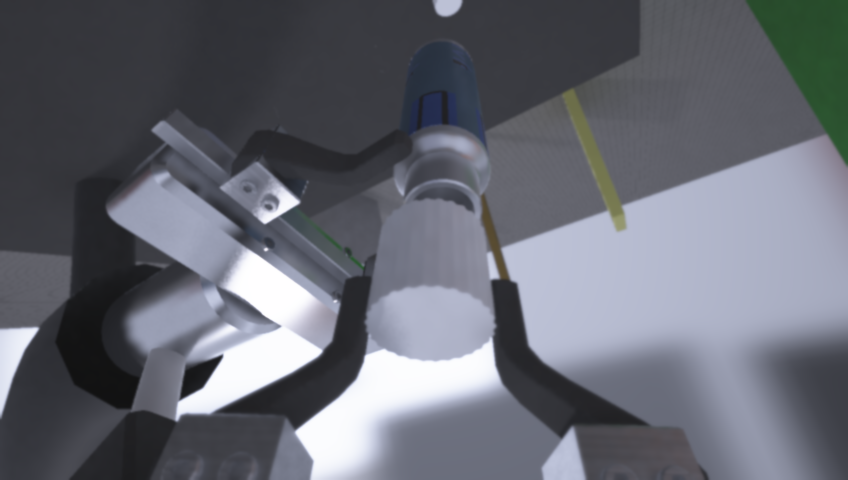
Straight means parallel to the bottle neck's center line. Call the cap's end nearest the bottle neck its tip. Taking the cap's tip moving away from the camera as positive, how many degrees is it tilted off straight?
2°

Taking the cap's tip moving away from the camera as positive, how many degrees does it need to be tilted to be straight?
-2°

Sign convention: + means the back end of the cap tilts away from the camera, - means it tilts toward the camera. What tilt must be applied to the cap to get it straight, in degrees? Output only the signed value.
+2

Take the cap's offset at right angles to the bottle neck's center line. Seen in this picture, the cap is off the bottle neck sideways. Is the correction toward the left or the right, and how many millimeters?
Toward the right, 3 mm

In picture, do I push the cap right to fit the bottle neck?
Yes

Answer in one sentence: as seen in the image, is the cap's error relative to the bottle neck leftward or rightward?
Its error is leftward.
